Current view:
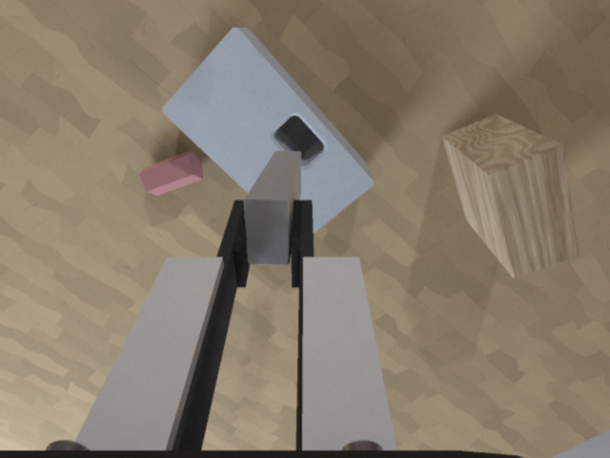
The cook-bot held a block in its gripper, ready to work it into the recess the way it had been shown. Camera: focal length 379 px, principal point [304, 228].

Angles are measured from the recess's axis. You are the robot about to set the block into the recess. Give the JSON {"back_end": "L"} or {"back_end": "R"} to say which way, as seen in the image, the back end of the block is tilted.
{"back_end": "L"}
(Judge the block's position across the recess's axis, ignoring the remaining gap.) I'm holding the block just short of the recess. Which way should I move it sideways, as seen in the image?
Right.
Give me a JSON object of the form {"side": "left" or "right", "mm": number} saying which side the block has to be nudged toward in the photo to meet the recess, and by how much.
{"side": "right", "mm": 3.5}
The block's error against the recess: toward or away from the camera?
Away
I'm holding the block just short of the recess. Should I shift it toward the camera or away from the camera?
I should shift it toward the camera.
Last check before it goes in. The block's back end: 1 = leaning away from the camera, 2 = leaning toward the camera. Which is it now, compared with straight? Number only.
2
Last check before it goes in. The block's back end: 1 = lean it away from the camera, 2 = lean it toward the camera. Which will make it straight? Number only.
1
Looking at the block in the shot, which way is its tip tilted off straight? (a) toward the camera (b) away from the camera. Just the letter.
b
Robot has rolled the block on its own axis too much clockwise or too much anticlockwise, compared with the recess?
clockwise
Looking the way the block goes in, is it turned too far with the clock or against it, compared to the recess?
With it
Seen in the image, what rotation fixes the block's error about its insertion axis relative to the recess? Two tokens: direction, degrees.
anticlockwise 43
